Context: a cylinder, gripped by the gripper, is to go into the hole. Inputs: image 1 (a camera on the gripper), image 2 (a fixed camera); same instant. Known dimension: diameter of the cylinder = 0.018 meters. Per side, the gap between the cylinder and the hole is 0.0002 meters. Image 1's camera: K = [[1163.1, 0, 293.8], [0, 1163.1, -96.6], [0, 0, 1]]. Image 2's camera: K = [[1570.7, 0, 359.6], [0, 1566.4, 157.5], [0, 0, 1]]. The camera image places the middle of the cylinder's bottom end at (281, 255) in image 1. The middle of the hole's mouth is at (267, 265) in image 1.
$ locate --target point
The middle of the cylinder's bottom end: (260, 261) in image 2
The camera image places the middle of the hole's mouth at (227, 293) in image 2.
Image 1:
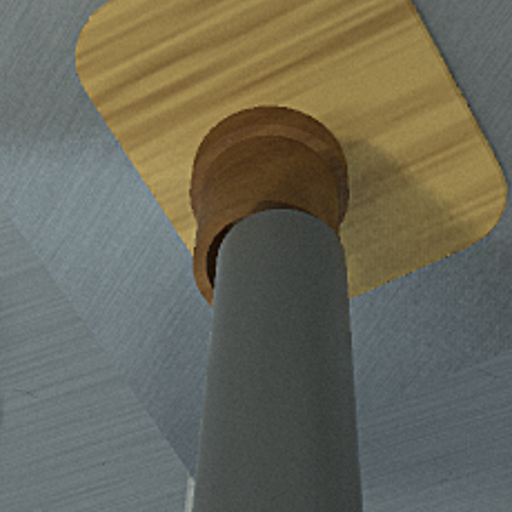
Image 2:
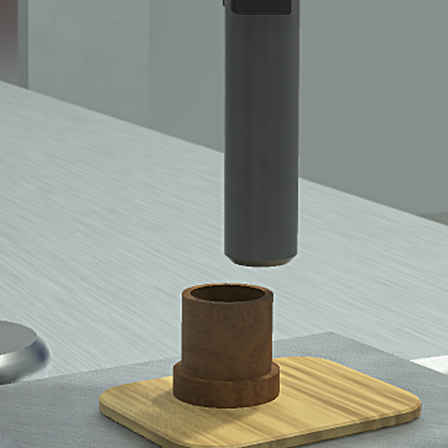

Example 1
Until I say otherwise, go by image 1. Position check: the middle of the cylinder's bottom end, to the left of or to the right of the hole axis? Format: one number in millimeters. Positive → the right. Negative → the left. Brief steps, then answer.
Tip at (281, 255), hole at (267, 265)
Gap along the axis ≈ 8.5 mm
Pushed straight in, it lands at (282, 220)
Its miss has a component of 14.2 px to the right
Scale that way ≈ 6.74 px/mm
Offset = 14.2 / 6.74 = 2.1 mm
Final answer: 2.1

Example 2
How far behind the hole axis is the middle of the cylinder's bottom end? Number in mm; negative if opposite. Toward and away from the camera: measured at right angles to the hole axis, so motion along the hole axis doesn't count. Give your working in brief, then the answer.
Image 1: tip at (281, 255), hole at (267, 265)
Image 2: tip at (260, 261), hole at (227, 293)
Let g be the gap along the axis, d the offset away from image 1's camera, and s the offset to the right in image 1
s ≈ 2.1 mm
In image 1 it looks -1.4 mm out along the axis: 0.58 g + 0.81 d - 0.01 s = -1.4
In image 2 it looks 7.9 mm out along the axis: 0.97 g - 0.01 d - 0.23 s = 7.9
Solving: g = 8.6 mm, d = -7.8 mm
Final answer: -7.8
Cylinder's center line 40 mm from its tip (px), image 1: (278, 483)
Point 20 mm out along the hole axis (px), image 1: (264, 357)
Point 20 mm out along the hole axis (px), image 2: (229, 213)
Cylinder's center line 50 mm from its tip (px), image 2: (262, 56)
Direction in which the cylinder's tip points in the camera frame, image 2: [-0.01, 0.99, 0.15]
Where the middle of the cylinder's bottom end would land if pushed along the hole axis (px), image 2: (260, 295)

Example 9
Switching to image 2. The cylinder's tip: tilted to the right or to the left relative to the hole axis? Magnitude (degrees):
Right, 1 deg
